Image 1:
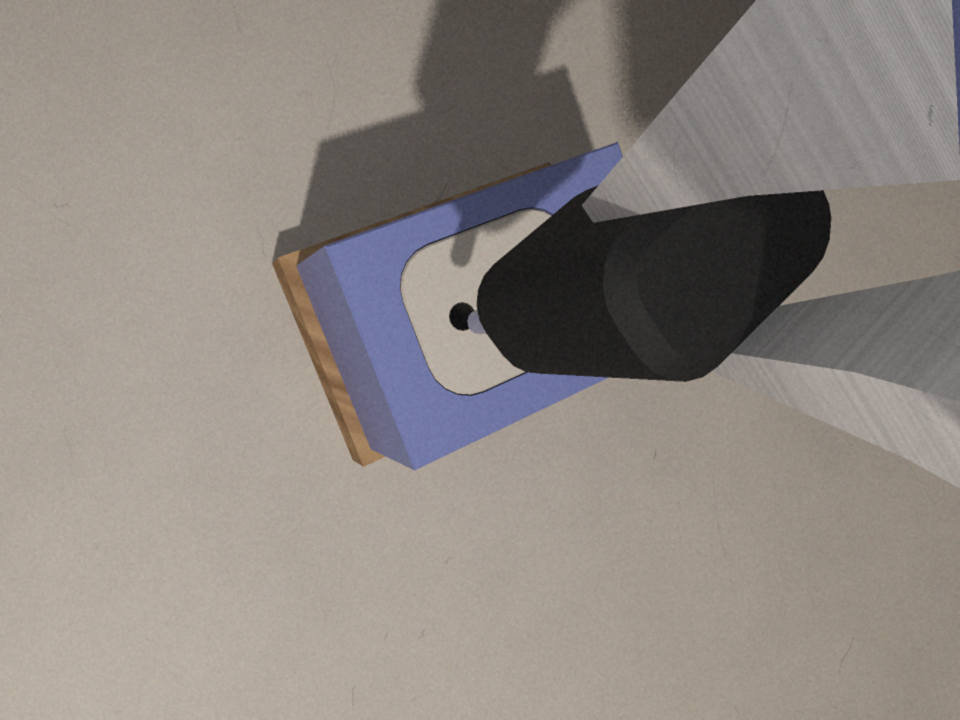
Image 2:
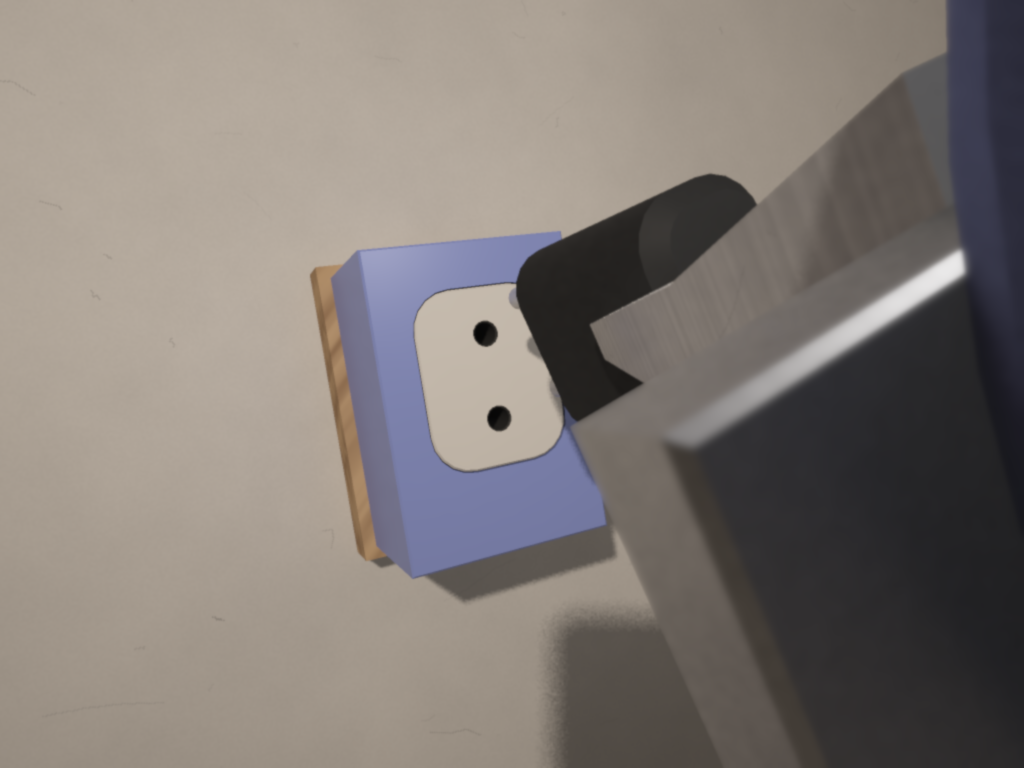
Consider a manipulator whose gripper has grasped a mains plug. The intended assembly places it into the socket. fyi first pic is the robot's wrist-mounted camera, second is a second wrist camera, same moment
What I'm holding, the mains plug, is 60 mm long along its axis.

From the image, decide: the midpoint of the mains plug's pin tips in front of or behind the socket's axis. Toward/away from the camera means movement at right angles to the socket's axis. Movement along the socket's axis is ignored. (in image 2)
Behind
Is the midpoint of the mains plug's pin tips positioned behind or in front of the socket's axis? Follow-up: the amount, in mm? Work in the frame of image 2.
Behind, 2.5 mm
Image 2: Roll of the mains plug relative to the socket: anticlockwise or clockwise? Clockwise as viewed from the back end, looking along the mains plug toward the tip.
Anticlockwise
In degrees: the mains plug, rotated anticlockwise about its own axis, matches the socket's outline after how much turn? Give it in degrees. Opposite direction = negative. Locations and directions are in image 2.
-17
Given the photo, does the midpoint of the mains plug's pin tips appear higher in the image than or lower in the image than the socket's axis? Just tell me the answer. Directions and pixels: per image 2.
Higher
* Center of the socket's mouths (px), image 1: (502, 300)
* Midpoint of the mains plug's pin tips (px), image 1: (516, 289)
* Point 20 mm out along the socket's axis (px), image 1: (544, 293)
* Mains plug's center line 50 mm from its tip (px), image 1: (684, 258)
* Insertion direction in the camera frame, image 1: [-0.36, -0.01, 0.93]
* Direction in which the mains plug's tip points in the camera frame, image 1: [-0.36, -0.01, 0.93]
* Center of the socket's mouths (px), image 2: (492, 376)
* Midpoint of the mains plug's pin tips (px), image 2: (538, 342)
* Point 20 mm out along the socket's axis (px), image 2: (528, 373)
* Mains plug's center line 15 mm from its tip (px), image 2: (573, 336)
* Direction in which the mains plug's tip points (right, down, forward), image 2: [-0.38, 0.02, 0.93]
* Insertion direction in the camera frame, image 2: [-0.38, 0.02, 0.93]
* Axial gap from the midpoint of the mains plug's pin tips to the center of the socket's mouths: 20.9 mm
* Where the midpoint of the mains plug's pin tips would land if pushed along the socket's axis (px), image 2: (499, 349)
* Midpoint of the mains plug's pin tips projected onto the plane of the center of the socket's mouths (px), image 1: (474, 297)
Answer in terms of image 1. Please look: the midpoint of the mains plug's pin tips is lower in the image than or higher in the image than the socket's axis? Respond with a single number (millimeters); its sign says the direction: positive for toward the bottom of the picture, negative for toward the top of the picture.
-1.5
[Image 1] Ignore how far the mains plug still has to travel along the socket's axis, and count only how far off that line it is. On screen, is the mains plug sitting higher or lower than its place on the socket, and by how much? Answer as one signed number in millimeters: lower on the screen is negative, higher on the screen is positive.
+1.5 mm
